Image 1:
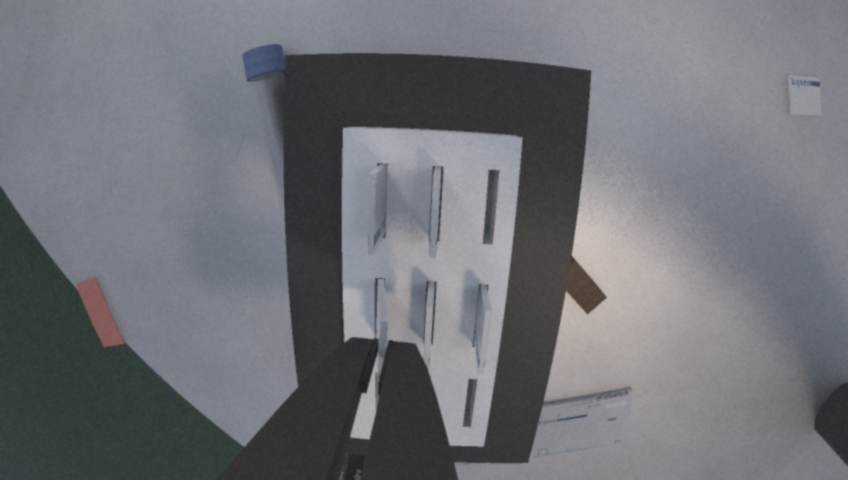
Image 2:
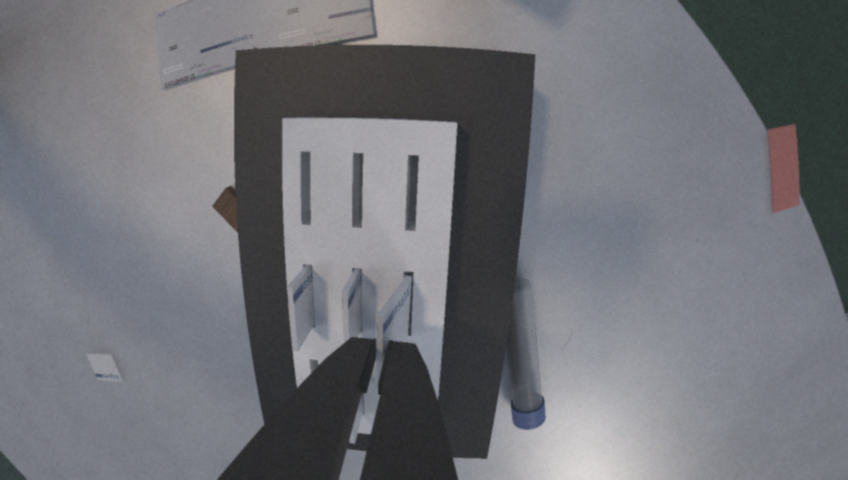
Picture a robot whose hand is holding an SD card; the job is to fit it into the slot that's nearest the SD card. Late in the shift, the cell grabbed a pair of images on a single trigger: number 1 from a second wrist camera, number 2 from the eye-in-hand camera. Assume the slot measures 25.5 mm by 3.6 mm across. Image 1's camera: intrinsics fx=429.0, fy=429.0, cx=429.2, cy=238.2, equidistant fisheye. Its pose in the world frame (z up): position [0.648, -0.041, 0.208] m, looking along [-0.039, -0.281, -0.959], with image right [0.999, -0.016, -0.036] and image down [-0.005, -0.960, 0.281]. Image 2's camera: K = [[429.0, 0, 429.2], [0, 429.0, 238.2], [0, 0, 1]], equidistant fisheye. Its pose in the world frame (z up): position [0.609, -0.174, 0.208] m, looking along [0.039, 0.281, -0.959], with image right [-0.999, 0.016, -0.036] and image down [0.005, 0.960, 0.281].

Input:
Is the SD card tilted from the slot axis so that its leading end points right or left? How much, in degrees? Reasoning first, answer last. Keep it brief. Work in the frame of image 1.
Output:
Leading end at (379, 309)
30 mm back along its center line: (382, 353)
If it were straight, that would be at (365, 352)
The difference has a component of 16.1 px right
At about 3.36 px/mm, that's 16.1 / 3.36 = 4.8 mm
Its rear end leans asin(4.8 / 30) = 9° that way, so its leading end points left
Answer: Left, 9°
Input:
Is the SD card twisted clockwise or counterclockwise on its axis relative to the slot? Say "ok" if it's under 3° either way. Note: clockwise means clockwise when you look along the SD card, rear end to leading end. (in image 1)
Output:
ok
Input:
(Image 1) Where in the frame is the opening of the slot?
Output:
(379, 310)
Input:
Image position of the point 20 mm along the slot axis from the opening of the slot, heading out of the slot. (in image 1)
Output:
(370, 337)
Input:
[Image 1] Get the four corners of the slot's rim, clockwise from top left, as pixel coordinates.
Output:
(374, 277), (384, 278), (384, 341), (374, 340)
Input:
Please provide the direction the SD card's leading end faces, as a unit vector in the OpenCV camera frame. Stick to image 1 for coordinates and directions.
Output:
[-0.13, -0.29, 0.95]
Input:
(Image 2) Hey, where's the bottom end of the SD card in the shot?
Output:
(406, 306)
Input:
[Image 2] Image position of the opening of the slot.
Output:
(407, 304)
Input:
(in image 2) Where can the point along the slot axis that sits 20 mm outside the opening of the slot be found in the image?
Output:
(402, 331)
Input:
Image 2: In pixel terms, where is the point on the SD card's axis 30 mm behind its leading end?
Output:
(381, 348)
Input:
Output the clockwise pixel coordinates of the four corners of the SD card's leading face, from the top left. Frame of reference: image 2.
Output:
(405, 275), (411, 276), (407, 336), (402, 335)
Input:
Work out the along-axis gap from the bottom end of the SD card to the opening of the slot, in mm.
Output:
0.3 mm
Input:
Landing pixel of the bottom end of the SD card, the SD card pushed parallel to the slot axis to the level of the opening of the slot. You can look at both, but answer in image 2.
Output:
(406, 306)
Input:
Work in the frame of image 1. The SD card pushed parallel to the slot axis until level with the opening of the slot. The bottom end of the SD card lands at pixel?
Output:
(380, 308)
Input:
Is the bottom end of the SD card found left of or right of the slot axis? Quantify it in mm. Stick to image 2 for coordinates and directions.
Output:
Left, 0.1 mm
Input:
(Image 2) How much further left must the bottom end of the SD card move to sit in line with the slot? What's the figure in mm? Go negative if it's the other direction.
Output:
-0.1
